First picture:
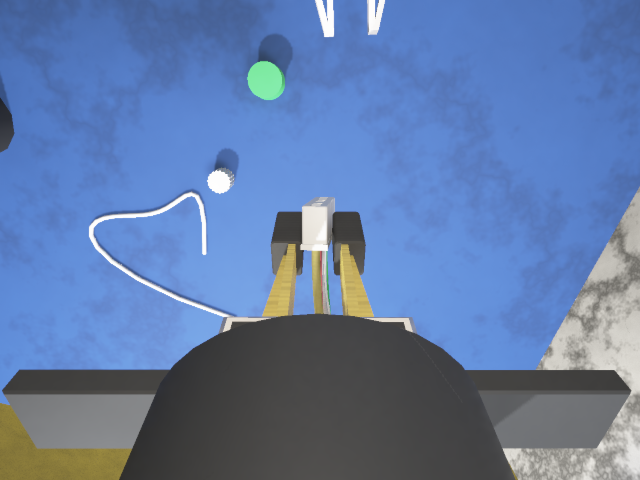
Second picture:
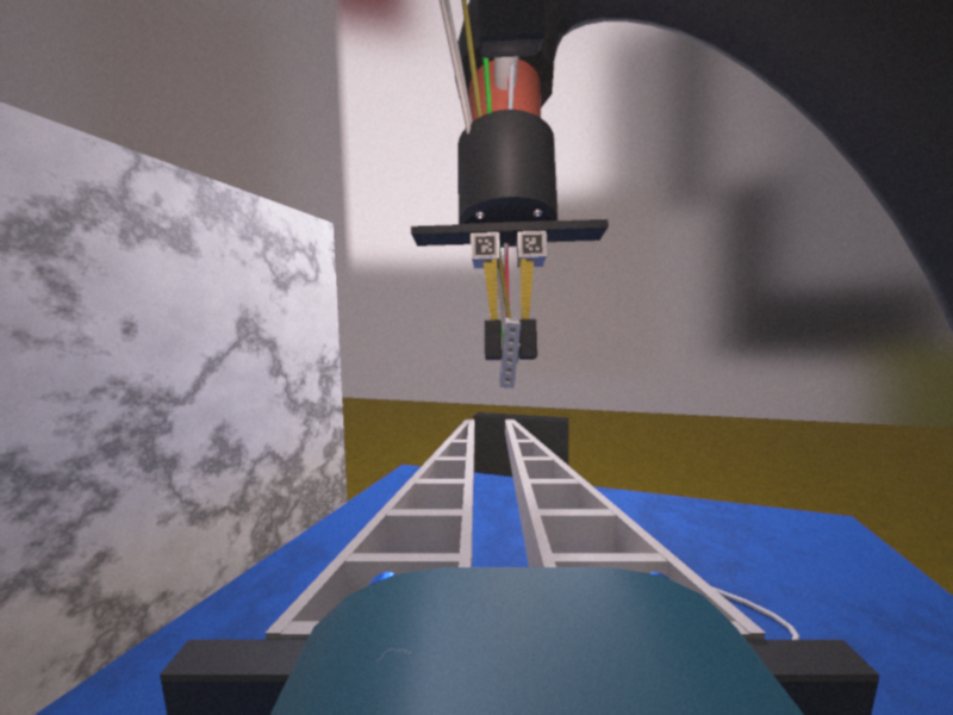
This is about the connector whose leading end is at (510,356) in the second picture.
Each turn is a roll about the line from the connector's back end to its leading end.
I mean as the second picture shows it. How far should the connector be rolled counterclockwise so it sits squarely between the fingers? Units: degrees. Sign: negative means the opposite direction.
+6

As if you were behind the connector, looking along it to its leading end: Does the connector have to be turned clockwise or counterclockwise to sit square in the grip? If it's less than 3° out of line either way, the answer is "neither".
Clockwise

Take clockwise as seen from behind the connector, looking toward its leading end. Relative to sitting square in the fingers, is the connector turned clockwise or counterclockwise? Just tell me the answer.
Counterclockwise
